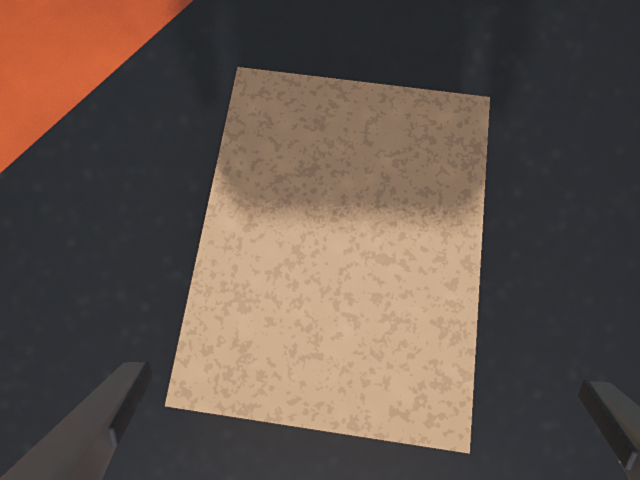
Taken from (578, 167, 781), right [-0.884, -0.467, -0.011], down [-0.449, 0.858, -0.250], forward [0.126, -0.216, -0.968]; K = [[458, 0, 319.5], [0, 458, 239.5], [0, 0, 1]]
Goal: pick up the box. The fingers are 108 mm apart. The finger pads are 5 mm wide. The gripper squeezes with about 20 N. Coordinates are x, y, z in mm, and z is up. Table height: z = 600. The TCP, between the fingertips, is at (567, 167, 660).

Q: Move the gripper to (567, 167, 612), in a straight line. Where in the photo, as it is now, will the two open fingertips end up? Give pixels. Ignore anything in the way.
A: (201, 366) and (505, 378)

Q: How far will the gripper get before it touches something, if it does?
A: About 25 mm
